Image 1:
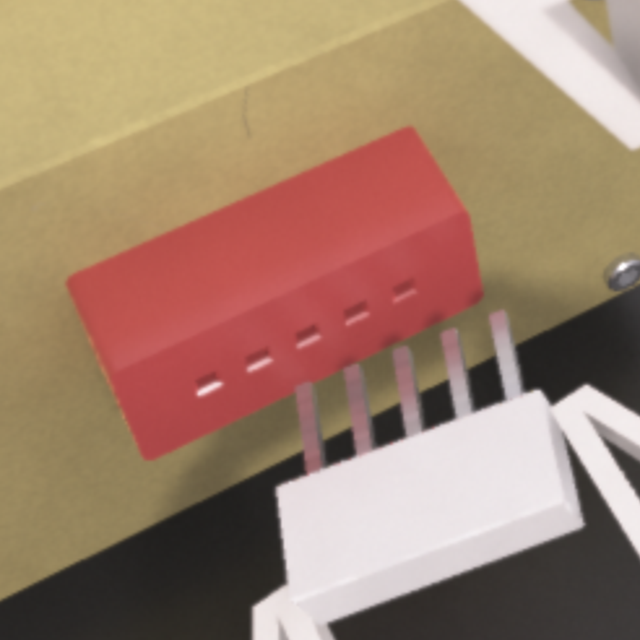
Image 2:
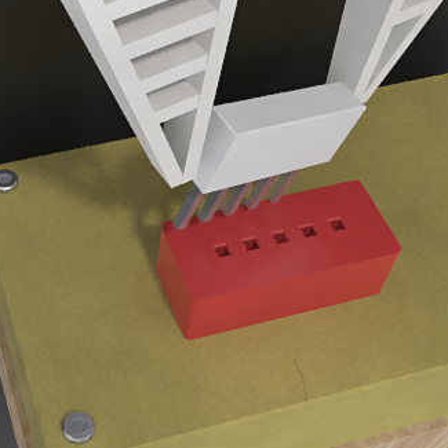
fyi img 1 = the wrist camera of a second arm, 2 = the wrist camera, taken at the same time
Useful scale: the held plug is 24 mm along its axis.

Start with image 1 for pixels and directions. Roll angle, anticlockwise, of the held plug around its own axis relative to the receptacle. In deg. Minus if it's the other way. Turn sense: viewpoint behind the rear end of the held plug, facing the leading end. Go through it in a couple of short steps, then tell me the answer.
Across its leading end, its midline runs from (298, 390) to (505, 313)
Matched to the receptacle, that would run from (290, 376) to (511, 327)
So it's rolled about 14° anticlockwise
So: 14

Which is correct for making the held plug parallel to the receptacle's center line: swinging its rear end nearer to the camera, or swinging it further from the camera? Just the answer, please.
further

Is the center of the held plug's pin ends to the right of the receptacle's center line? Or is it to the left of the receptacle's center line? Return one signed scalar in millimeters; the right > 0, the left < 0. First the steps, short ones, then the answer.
Leading end at (402, 351), receptacle at (307, 335)
Gap along the axis ≈ 3.2 mm
Pushed straight in, it lands at (388, 328)
Its miss has a component of 74.1 px to the right
Scale that way ≈ 10.54 px/mm
Offset = 74.1 / 10.54 = 7.0 mm
So: 7.0

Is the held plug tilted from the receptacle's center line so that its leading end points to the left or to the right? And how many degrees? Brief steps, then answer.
Leading end at (402, 351)
20 mm back along its center line: (433, 528)
If it were straight, that would be at (491, 507)
The difference has a component of 61.5 px to the left
At about 11.1 px/mm, that's 61.5 / 11.1 = 5.5 mm
Its rear end leans asin(5.5 / 20) = 16° that way, so its leading end points to the right
So: 16 deg right

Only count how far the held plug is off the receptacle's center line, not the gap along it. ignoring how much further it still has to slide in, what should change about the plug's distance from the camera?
make it closer
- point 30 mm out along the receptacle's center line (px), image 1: (440, 579)
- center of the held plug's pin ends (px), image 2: (227, 211)
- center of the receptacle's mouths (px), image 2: (280, 236)
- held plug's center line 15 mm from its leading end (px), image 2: (266, 148)
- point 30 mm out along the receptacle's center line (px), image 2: (320, 108)
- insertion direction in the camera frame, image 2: [0.00, 0.63, 0.78]
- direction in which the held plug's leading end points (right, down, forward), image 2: [-0.27, 0.66, 0.70]
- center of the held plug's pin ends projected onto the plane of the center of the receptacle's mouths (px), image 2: (224, 223)

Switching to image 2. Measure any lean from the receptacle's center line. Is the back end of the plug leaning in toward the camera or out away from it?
away

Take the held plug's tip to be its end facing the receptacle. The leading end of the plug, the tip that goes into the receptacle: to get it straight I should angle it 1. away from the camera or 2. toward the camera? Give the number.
1
